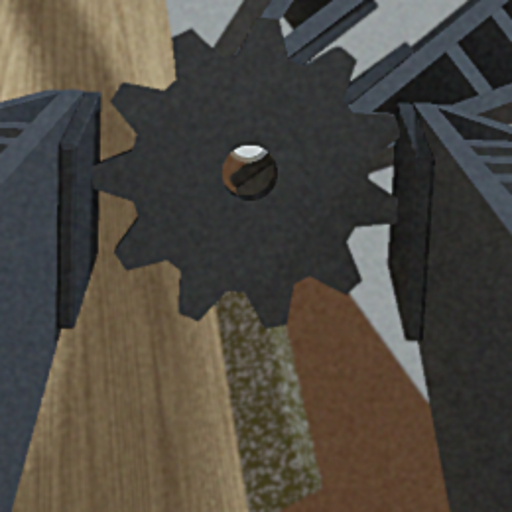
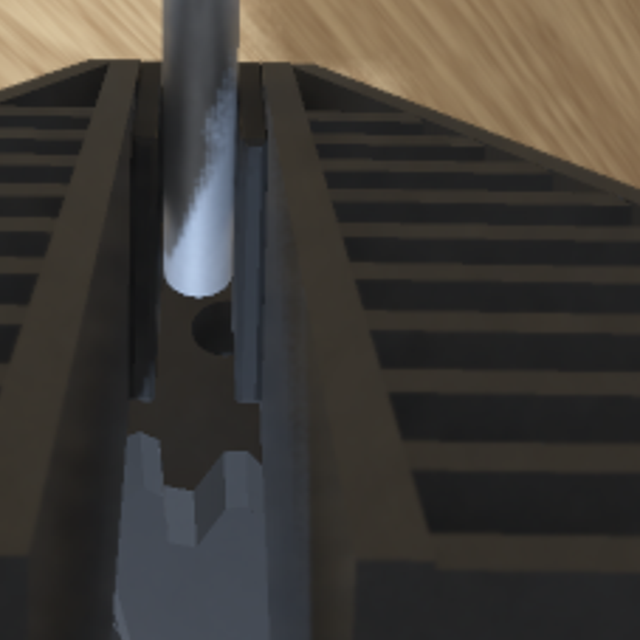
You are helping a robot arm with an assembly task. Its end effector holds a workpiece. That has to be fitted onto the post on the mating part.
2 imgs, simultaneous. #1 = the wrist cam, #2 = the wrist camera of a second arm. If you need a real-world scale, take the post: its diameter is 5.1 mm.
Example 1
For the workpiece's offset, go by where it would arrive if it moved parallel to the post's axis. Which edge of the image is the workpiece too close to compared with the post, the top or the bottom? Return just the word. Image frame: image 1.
bottom
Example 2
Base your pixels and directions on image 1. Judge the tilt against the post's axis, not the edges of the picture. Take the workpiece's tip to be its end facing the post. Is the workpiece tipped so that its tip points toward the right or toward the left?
Its tip points toward the left.
